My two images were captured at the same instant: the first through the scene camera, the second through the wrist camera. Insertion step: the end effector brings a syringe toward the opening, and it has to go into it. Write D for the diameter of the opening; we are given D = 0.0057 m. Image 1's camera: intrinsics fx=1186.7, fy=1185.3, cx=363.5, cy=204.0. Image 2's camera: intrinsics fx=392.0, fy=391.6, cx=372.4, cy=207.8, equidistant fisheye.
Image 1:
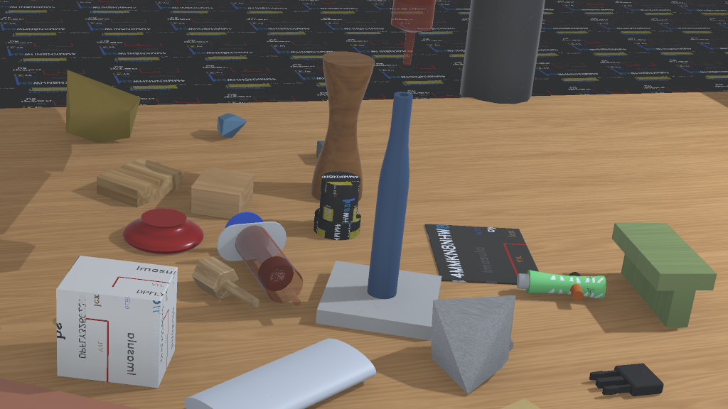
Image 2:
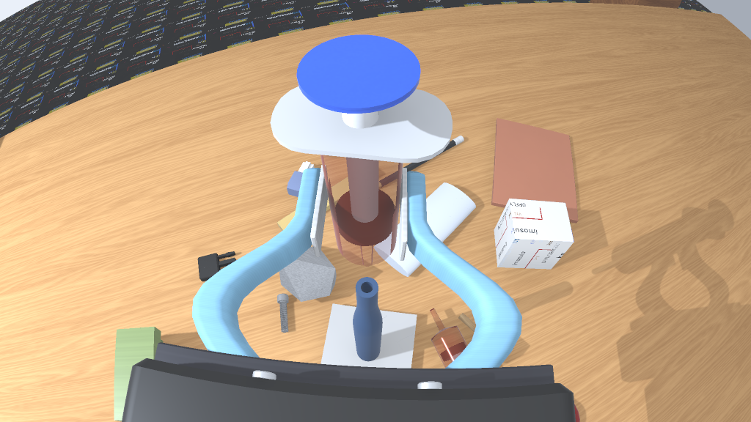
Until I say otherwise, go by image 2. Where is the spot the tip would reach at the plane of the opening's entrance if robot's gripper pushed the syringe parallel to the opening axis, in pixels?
(367, 280)
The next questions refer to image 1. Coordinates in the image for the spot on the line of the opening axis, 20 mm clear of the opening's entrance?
(407, 60)
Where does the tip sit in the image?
(406, 63)
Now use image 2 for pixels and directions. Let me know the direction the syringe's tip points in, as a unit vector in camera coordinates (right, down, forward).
[0.01, 0.54, 0.84]
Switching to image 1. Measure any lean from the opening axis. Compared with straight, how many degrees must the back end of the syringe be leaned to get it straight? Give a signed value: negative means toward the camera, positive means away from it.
-2°
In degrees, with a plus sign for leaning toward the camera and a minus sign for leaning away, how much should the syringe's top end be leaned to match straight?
+2°
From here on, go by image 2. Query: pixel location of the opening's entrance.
(366, 287)
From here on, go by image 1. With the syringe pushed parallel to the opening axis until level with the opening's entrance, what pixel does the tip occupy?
(403, 96)
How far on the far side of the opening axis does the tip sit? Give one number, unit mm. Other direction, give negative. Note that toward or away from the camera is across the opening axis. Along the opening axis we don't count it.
-3.7
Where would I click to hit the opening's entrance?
(403, 94)
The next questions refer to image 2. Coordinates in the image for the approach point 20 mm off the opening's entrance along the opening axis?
(366, 268)
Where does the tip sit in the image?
(367, 262)
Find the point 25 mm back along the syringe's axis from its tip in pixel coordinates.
(366, 233)
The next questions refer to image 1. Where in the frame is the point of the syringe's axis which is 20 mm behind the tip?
(411, 28)
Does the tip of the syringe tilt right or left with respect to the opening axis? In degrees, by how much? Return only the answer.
1° left
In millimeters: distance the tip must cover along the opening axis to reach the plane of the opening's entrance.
18.9 mm
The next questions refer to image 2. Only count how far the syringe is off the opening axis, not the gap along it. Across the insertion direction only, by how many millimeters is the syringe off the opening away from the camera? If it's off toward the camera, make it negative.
+3.6 mm
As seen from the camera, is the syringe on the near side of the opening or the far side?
far
